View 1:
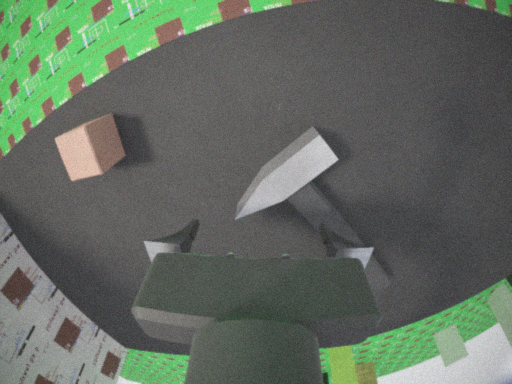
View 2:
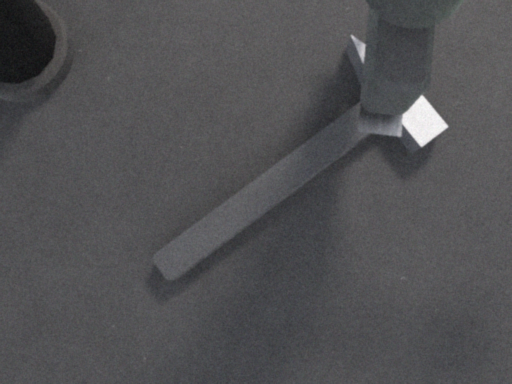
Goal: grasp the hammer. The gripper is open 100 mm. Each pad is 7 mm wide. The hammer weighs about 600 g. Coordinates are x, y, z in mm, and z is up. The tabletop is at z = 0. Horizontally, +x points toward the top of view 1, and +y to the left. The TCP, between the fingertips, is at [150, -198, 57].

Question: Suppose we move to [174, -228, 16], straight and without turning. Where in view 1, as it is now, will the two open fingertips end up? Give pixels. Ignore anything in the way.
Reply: [238, 175] and [345, 179]

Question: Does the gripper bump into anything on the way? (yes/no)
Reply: no

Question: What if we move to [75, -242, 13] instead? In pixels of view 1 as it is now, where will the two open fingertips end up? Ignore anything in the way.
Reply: [254, 251] and [338, 251]

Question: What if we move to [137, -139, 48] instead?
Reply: [145, 225] and [249, 231]
